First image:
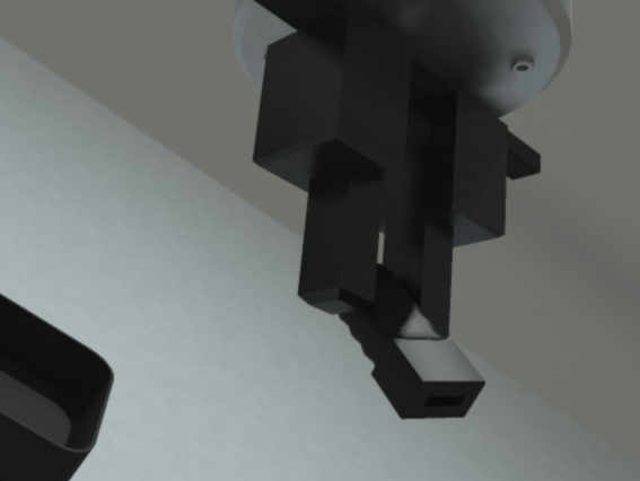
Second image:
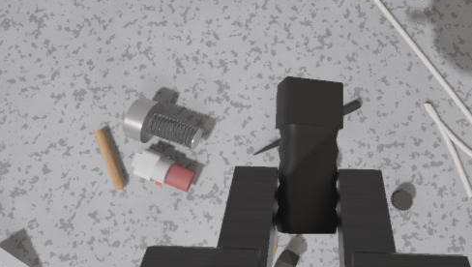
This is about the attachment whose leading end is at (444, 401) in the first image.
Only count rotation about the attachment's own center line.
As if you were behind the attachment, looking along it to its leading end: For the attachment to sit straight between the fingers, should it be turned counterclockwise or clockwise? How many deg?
19° counterclockwise
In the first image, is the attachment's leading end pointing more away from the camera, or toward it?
toward
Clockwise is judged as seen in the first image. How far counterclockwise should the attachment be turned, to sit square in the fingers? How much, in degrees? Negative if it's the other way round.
-19
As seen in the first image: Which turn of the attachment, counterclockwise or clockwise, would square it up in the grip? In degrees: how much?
19° clockwise
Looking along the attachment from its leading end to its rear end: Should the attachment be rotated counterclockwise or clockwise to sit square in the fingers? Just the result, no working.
clockwise
